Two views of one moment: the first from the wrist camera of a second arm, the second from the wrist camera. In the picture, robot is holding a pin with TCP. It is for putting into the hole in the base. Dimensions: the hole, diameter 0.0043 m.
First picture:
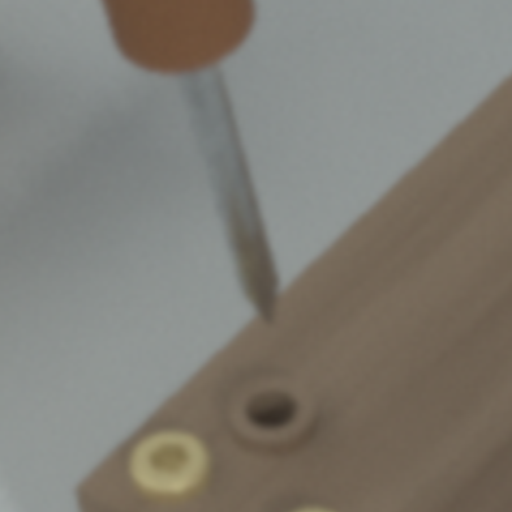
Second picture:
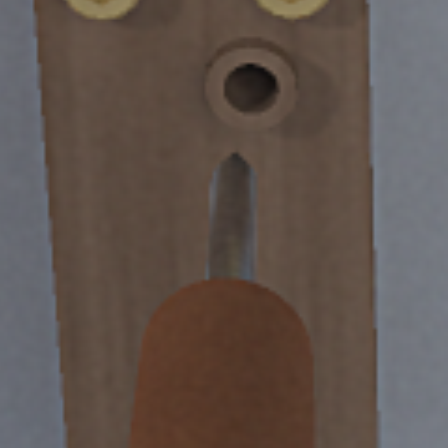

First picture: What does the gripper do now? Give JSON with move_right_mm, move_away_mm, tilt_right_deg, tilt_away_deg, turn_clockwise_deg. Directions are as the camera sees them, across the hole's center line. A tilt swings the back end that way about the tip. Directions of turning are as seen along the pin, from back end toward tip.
{"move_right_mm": -0.7, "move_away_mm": 0.3, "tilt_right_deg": 6, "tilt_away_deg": 3, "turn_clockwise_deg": 0}
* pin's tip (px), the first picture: (270, 322)
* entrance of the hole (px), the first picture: (271, 409)
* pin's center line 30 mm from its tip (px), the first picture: (192, 49)
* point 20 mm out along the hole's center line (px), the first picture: (251, 229)
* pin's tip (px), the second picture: (235, 155)
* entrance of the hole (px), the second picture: (251, 89)
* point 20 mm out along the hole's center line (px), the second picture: (237, 220)
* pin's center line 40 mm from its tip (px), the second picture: (223, 415)
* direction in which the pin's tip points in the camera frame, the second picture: [0.08, -0.21, 0.97]
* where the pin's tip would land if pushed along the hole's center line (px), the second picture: (242, 92)
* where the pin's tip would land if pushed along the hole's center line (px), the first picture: (280, 411)
